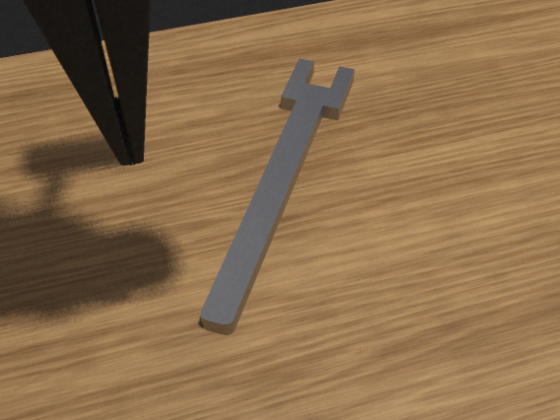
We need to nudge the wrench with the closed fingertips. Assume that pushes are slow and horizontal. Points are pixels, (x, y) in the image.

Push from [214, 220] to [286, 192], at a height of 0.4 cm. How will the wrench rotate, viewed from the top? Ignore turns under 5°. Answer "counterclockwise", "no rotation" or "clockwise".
counterclockwise
